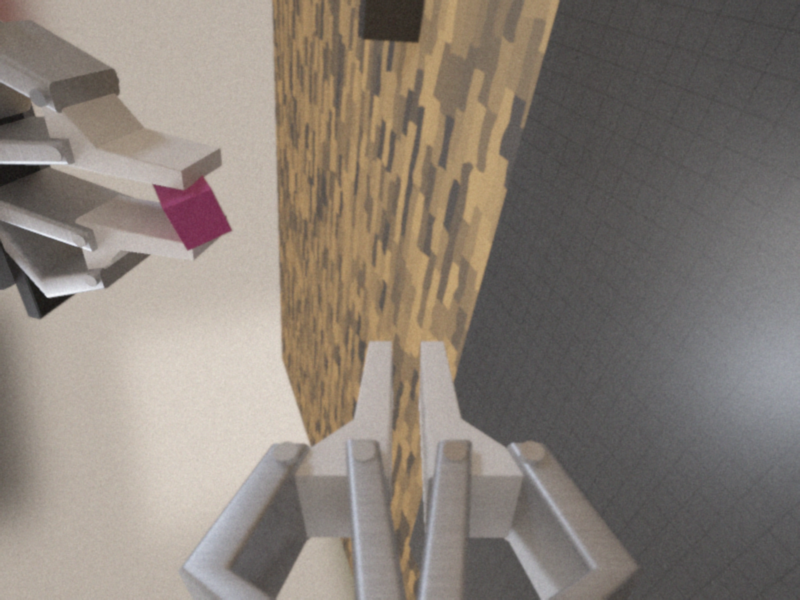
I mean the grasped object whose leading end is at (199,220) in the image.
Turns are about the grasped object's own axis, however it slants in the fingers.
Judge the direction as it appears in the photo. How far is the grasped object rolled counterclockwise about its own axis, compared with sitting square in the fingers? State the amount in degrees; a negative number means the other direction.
19
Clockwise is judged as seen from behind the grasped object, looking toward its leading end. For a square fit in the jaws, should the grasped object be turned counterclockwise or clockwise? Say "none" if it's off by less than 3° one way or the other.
counterclockwise
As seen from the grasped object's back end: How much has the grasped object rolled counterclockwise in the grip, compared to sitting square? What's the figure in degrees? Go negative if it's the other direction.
-19
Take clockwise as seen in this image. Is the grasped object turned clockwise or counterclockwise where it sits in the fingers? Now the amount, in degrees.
19° counterclockwise
